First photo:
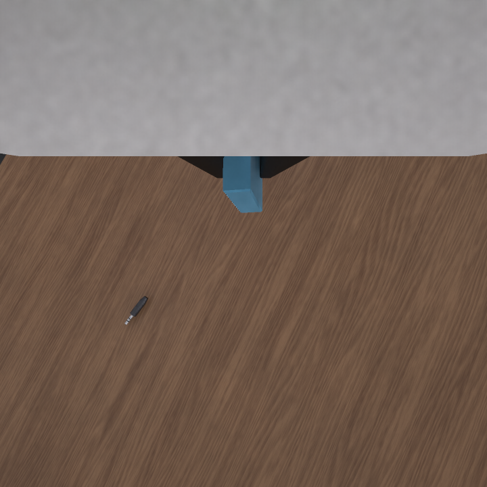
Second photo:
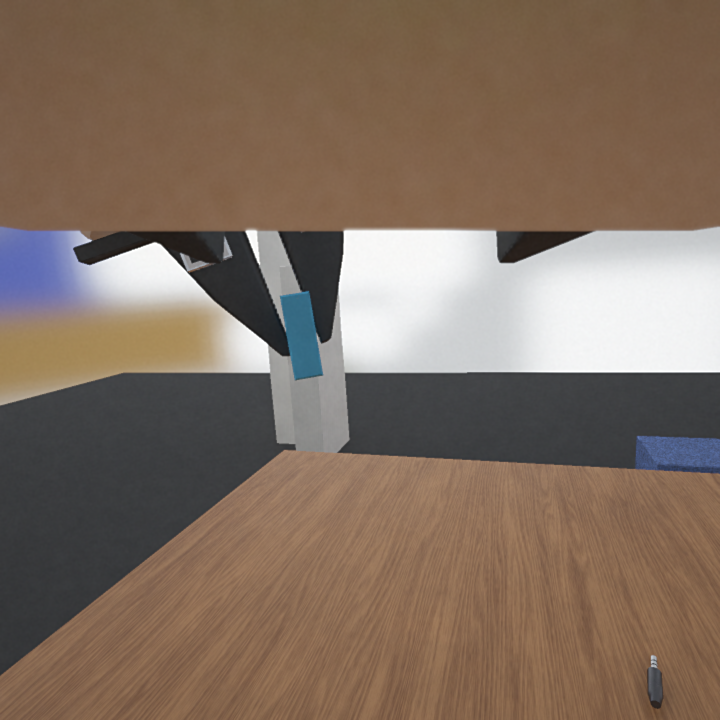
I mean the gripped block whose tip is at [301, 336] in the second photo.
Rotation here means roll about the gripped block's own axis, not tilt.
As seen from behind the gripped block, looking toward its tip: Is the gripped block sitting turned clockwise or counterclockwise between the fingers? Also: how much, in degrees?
counterclockwise, 11 deg
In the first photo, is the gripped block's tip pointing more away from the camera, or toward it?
away
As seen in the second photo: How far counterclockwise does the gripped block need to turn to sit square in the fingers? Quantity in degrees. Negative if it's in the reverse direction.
11
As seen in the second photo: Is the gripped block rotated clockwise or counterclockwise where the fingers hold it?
clockwise
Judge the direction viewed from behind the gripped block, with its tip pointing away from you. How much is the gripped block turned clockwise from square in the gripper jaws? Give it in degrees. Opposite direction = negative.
-11
